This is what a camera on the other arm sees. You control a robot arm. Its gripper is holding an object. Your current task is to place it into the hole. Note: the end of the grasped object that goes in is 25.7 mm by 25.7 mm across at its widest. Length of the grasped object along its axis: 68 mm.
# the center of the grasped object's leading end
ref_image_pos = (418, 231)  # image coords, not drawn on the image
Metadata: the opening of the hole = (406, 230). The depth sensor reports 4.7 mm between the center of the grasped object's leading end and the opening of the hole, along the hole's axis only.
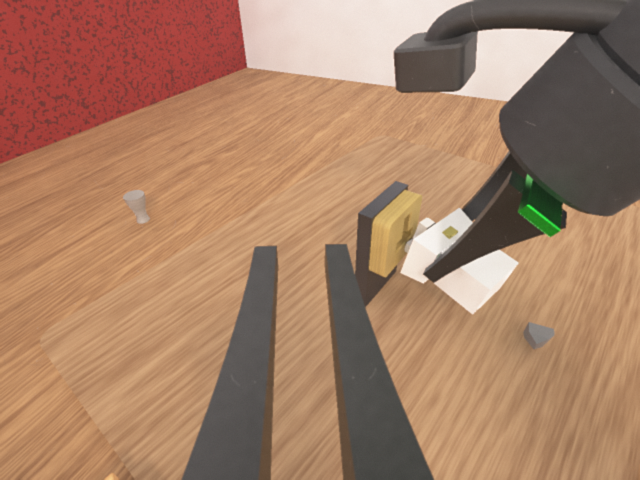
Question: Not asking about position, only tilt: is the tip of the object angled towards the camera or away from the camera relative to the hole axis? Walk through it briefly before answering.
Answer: If it were straight, the object would be seen about 74° from end-on
It's seen about 72° from end-on
Its rear end leans 74 - 72 = 2° towards the camera, so its tip points away from the camera
Answer: away

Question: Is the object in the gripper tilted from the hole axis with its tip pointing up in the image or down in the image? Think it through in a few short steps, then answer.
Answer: Tip at (418, 231)
50 mm back along its center line: (473, 272)
If it were straight, that would be at (483, 256)
The difference has a component of 18.7 px down in the image
At about 1.42 px/mm, that's 18.7 / 1.42 = 13.2 mm
Its rear end leans asin(13.2 / 50) = 15° that way, so its tip points up in the image
Answer: up
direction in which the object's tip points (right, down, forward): [-0.65, -0.59, 0.48]
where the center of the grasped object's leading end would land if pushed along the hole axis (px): (412, 229)
